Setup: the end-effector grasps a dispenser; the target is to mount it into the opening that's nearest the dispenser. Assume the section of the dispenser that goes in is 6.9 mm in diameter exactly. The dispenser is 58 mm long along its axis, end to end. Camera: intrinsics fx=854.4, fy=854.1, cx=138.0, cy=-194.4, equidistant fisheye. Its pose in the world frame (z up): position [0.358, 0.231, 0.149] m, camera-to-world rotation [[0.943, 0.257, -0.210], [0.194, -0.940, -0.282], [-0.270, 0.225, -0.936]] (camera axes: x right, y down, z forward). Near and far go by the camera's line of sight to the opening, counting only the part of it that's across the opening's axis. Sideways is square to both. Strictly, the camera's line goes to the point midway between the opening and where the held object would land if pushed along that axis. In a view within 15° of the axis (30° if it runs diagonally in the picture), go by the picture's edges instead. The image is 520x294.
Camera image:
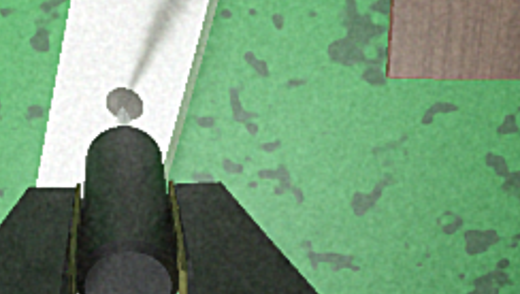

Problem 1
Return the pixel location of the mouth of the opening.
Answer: [124, 104]
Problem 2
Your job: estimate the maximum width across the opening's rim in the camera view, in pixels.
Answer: 41 px
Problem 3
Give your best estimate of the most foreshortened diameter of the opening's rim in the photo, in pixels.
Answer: 32 px
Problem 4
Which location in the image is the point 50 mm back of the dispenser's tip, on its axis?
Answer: [126, 251]
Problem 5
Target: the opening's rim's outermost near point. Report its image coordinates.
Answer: [132, 90]
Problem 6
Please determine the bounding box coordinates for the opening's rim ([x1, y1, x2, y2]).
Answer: [105, 87, 144, 121]
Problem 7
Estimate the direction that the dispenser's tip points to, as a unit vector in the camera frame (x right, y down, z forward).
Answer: [-0.03, -0.01, 1.00]
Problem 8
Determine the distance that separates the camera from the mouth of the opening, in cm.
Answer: 15.7 cm
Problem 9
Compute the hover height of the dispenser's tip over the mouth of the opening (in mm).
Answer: 3 mm
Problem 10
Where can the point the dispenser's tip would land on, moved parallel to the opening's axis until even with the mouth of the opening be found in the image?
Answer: [127, 102]
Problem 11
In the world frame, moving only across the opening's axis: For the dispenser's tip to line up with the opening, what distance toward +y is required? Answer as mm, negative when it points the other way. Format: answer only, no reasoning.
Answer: -1
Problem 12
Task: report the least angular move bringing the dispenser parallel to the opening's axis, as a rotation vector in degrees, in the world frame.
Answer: [17, -14, 0]
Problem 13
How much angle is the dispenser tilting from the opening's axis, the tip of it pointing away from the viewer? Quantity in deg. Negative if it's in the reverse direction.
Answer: 19.2
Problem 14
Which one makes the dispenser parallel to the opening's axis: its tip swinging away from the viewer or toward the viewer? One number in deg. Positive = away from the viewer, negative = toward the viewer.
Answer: -19.2
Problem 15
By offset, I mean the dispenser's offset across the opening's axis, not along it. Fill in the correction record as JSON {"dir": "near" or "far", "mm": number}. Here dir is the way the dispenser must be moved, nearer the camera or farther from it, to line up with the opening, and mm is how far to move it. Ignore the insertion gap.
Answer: {"dir": "far", "mm": 1}
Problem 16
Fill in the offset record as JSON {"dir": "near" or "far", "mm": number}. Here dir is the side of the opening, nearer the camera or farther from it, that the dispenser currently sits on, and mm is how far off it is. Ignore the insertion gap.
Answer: {"dir": "near", "mm": 1}
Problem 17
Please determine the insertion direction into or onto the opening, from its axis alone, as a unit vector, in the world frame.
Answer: [0.00, 0.00, -1.00]
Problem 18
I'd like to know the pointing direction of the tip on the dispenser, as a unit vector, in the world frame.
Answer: [-0.24, -0.28, -0.93]
